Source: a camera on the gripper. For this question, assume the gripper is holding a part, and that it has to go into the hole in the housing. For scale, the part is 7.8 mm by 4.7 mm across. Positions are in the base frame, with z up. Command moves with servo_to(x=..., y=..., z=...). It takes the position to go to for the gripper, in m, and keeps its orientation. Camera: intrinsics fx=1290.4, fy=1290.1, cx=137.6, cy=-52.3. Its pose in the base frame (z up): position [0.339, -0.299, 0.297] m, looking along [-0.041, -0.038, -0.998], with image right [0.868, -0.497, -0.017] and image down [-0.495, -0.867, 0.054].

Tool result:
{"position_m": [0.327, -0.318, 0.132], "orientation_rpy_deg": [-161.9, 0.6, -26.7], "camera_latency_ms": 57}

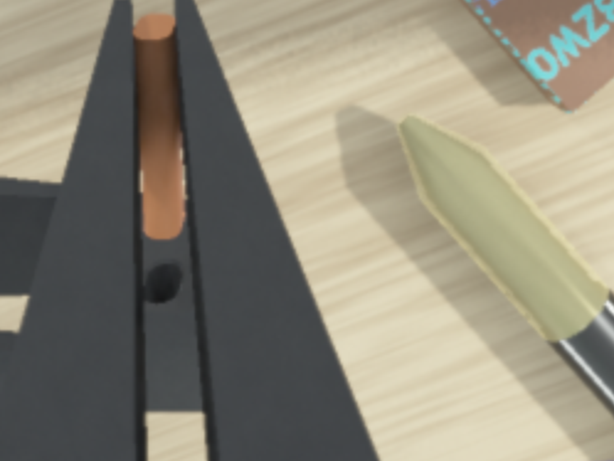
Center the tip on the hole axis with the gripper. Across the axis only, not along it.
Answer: servo_to(x=0.325, y=-0.316, z=0.128)

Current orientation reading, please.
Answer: [-161.9, 0.6, -26.7]
